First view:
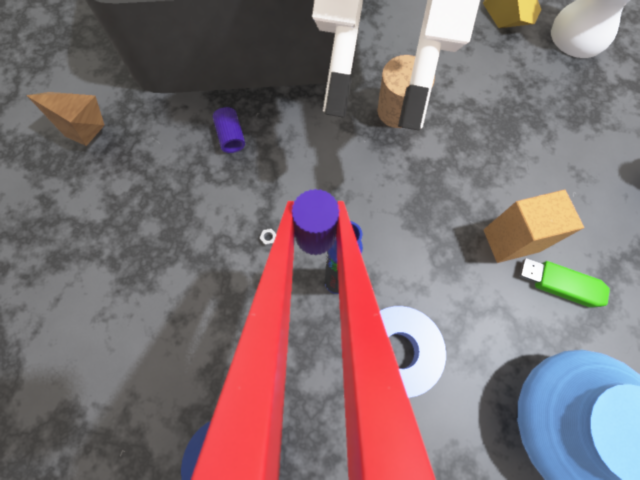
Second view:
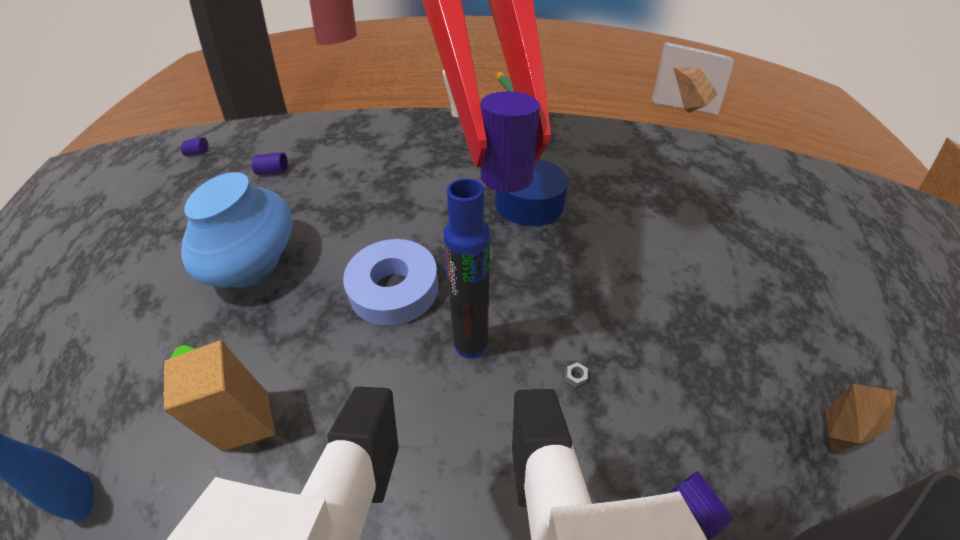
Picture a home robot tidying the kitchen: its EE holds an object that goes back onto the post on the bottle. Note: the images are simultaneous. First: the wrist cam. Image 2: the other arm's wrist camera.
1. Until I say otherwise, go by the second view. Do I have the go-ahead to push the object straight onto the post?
No. Shift the object 13.4 mm left and 4.5 mm closer to the camera. Then guide it straight on.
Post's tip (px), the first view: [348, 233]
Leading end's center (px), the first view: [315, 235]
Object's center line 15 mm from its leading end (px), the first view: [315, 222]
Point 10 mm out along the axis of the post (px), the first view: [350, 225]
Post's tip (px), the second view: [465, 188]
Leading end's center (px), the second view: [506, 176]
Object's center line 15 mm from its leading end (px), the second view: [508, 137]
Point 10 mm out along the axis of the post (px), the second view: [464, 162]
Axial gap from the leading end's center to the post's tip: 1.8 mm
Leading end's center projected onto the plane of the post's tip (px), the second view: [506, 181]
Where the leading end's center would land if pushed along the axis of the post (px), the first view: [315, 237]
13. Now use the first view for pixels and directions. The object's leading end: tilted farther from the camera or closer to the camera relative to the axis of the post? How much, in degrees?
1° closer
